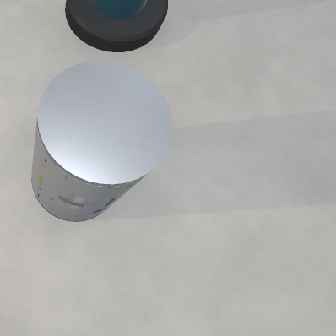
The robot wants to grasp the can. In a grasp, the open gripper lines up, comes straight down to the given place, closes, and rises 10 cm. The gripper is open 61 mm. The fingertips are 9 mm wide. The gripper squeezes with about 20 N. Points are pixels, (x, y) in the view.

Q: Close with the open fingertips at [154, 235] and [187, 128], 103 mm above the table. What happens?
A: The fingers miss it, and close on air.
